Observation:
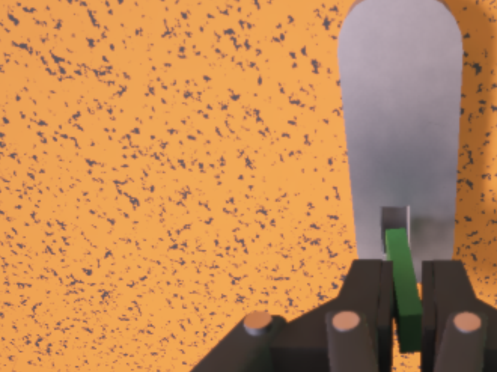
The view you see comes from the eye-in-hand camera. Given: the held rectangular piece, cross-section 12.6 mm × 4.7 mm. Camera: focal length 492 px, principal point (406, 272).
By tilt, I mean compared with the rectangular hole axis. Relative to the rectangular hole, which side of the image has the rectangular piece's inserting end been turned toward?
Left
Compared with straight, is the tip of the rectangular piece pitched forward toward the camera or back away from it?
The tip is pitched forward toward the camera.
